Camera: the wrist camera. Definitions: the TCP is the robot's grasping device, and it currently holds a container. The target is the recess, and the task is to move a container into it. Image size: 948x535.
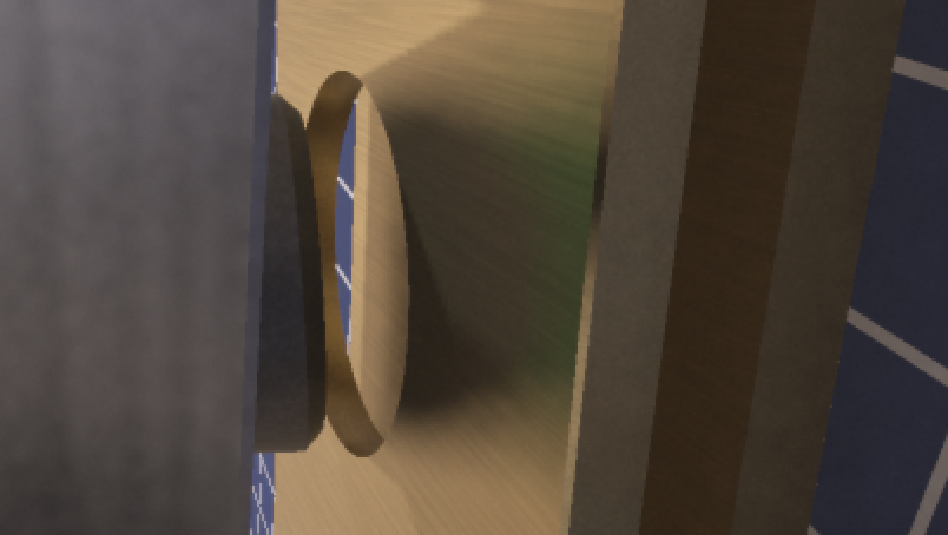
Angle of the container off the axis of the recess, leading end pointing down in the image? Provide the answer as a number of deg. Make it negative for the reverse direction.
-0.6
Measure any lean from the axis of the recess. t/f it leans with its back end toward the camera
false
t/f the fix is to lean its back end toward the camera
true
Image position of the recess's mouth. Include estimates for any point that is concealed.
(342, 265)
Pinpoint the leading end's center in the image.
(307, 271)
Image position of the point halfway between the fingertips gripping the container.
(3, 258)
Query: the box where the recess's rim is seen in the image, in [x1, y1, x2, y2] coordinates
[296, 70, 408, 457]
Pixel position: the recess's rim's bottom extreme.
(354, 455)
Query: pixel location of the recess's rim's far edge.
(297, 268)
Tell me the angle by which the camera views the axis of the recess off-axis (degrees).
74.5
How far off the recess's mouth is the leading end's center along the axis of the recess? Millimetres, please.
4.1 mm
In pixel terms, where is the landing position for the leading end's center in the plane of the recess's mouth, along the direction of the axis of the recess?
(344, 269)
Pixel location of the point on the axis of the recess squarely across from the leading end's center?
(305, 267)
